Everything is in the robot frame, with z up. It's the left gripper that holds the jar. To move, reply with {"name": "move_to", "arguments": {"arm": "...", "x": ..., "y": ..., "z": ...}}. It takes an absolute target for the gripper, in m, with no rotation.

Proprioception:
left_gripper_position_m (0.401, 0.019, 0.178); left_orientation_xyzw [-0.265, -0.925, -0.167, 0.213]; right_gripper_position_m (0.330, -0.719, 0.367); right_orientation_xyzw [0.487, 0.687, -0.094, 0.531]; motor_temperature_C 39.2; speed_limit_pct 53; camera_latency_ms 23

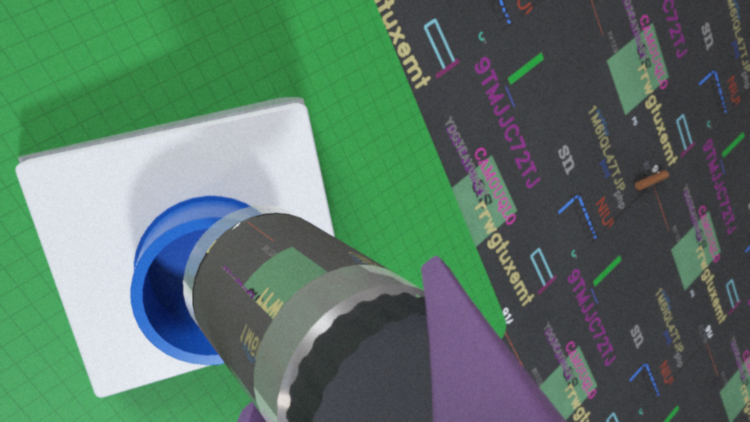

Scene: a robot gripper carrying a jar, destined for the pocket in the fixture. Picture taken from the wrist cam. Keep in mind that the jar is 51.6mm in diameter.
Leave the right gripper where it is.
{"name": "move_to", "arguments": {"arm": "right", "x": 0.330, "y": -0.719, "z": 0.367}}
